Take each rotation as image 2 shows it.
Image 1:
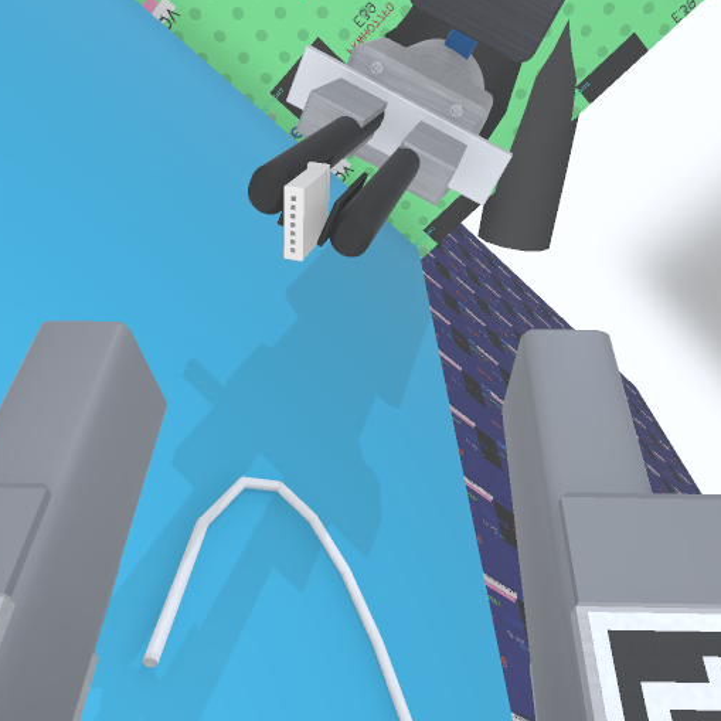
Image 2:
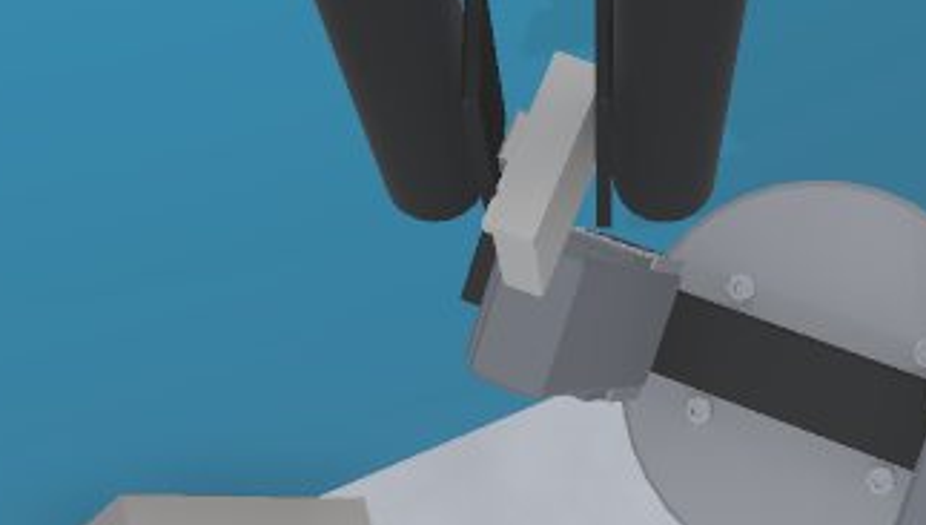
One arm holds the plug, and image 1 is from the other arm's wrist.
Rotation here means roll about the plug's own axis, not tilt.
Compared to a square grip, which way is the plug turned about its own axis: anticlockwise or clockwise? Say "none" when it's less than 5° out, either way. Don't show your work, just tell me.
Clockwise
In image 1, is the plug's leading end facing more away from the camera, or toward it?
Toward
